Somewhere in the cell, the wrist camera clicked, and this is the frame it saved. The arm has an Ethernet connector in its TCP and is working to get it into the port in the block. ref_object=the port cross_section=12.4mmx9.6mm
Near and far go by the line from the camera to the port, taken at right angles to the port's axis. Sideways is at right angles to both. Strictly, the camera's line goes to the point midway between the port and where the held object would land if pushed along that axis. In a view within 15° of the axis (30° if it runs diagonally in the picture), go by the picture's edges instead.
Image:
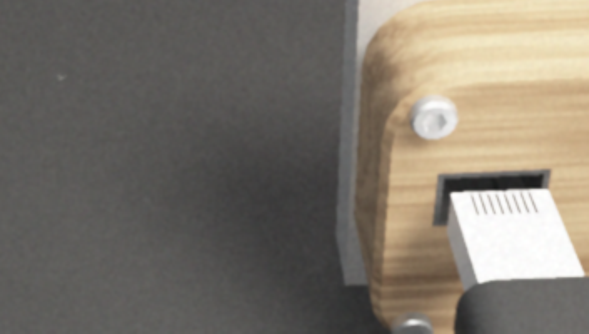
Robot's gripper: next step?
It's lined up and straight, so guide it straight in.

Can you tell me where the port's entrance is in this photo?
(490, 197)

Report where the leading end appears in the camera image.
(495, 210)

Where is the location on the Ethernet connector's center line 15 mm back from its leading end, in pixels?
(531, 309)

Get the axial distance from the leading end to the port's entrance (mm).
2 mm

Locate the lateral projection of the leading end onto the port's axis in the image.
(495, 211)

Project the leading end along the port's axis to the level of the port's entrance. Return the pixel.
(491, 196)

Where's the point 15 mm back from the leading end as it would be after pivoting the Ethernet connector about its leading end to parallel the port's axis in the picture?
(532, 309)
